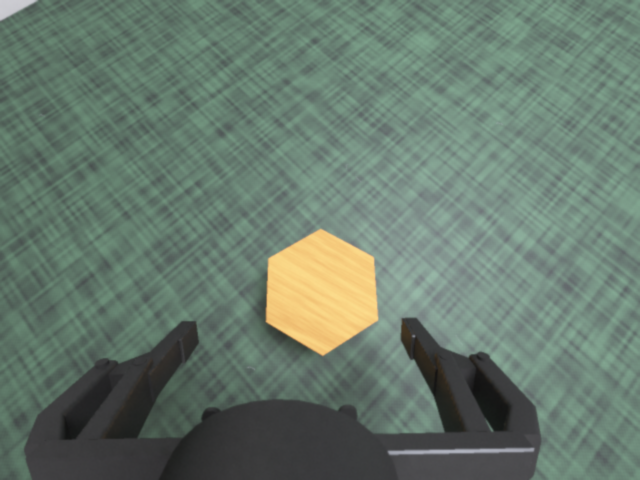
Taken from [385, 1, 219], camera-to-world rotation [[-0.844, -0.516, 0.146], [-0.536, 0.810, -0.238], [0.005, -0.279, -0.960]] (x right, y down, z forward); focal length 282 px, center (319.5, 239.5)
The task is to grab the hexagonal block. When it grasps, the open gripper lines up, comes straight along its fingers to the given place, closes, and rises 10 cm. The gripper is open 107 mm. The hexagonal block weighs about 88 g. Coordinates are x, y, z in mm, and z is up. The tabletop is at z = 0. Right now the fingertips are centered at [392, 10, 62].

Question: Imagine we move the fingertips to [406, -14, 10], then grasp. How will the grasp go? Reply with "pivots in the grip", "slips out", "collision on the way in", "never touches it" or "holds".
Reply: holds
